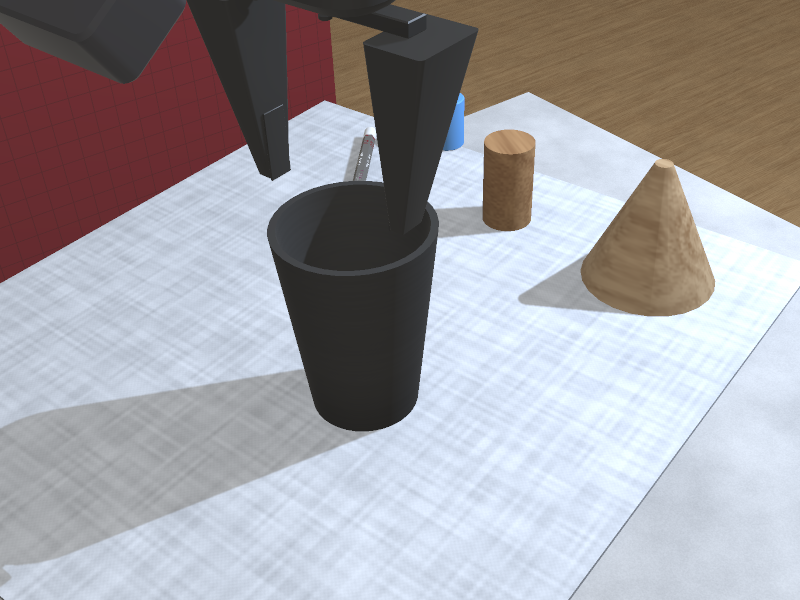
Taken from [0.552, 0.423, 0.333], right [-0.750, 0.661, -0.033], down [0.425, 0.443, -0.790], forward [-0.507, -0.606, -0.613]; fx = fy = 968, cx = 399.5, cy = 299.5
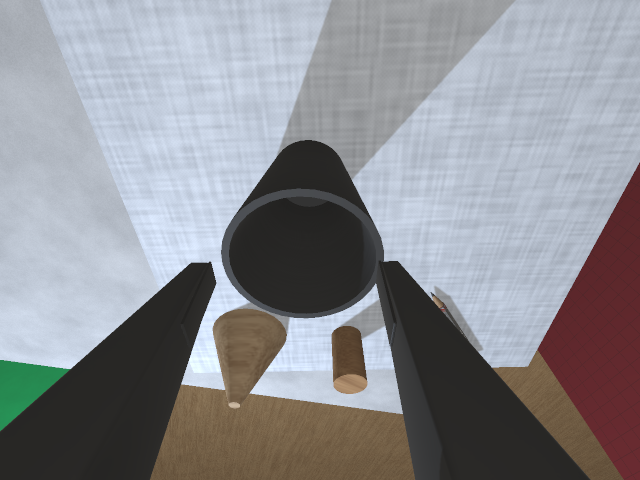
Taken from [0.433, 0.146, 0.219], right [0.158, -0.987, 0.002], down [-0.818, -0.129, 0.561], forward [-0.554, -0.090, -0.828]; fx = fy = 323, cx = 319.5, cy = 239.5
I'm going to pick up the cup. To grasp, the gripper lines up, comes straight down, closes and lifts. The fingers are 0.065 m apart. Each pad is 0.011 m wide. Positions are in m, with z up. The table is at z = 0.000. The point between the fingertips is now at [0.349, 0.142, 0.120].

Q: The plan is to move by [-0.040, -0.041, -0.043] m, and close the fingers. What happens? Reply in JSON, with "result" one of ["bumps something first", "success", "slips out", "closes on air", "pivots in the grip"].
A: {"result": "bumps something first"}

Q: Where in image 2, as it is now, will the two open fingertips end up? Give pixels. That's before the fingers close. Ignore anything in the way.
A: [306, 285] and [416, 284]
